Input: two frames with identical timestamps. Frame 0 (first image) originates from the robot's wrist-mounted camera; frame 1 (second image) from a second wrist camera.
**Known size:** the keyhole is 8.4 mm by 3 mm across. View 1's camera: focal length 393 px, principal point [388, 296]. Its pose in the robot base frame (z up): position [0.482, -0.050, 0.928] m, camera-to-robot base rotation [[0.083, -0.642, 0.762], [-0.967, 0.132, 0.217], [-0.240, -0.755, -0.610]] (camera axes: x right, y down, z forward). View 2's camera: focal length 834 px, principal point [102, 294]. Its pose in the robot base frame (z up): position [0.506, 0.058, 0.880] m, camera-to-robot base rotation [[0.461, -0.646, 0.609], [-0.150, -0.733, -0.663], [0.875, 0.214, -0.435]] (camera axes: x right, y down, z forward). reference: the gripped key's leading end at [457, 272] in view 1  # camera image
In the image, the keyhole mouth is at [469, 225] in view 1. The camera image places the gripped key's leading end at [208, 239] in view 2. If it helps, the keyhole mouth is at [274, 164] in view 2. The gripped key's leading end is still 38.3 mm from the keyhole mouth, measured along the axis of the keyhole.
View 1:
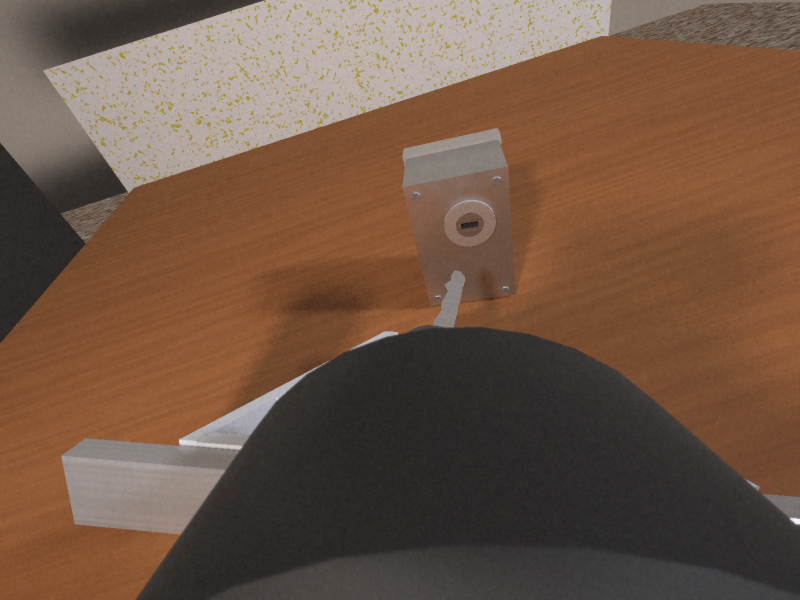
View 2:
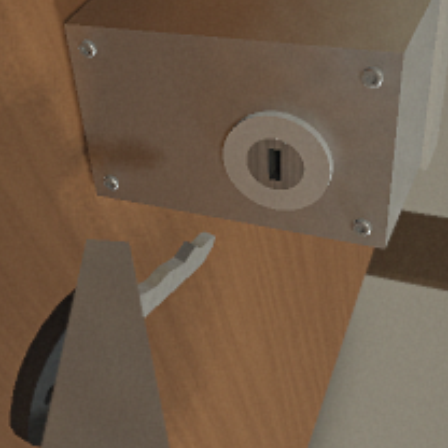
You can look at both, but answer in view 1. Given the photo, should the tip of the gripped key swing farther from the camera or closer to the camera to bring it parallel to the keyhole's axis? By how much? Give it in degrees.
farther, 4.3°

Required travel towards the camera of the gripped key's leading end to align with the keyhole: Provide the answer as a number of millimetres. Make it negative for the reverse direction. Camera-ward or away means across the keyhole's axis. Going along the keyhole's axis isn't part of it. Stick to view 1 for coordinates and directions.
0.0
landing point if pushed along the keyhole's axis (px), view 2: [275, 134]
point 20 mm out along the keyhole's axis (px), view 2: [243, 216]
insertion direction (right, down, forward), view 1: [0.08, -0.64, 0.76]

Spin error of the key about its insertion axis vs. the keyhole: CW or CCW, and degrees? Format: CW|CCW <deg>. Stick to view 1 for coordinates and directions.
CW 14.1

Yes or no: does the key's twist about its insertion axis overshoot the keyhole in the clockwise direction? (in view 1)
Yes
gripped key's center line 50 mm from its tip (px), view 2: [59, 373]

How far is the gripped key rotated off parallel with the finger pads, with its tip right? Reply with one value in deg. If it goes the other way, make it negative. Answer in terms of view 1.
+11.6
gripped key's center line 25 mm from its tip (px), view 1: [446, 315]
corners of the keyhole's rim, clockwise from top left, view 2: [268, 148], [281, 150], [281, 181], [268, 179]
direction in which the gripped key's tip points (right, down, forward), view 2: [0.54, -0.45, 0.71]

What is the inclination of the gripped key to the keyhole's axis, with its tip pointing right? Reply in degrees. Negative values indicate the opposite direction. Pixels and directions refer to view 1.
+12.9
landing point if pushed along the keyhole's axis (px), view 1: [453, 227]
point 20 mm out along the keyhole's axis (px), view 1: [473, 246]
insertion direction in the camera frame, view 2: [0.46, -0.65, 0.61]
